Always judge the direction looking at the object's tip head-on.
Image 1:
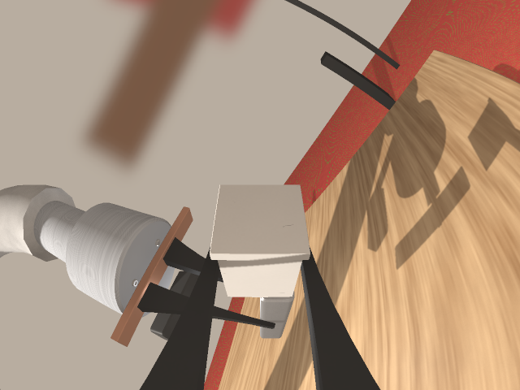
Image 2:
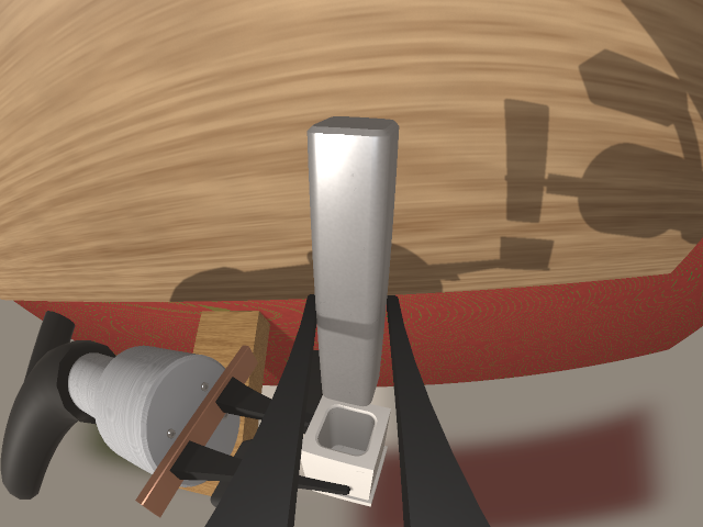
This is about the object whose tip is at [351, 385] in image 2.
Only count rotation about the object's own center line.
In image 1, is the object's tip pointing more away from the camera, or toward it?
Toward

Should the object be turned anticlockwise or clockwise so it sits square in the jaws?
Clockwise

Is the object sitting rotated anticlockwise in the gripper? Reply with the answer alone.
Yes
